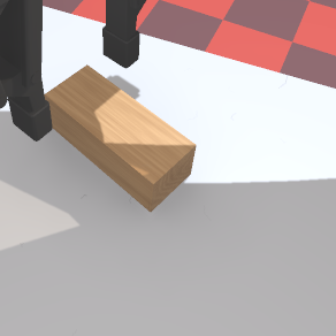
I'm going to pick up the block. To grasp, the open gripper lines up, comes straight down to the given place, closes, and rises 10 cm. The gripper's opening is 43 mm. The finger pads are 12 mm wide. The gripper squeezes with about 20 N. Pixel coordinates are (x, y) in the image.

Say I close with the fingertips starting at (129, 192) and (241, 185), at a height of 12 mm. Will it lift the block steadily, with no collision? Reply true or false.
false
